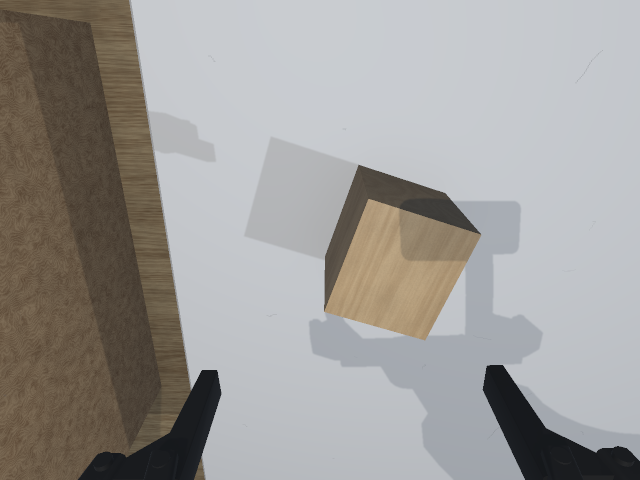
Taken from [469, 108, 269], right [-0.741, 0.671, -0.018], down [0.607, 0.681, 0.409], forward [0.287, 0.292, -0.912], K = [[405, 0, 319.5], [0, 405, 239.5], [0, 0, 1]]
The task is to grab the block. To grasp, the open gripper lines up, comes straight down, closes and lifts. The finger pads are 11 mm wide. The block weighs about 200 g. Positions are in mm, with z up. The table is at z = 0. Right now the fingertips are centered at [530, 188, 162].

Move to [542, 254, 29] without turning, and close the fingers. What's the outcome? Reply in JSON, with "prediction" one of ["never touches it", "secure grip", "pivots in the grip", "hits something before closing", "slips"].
{"prediction": "slips"}

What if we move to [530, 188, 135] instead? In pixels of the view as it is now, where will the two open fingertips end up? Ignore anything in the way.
[235, 333] and [460, 328]

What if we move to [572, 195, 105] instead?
[201, 349] and [379, 346]

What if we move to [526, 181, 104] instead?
[244, 277] and [438, 272]

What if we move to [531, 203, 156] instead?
[252, 393] and [499, 389]
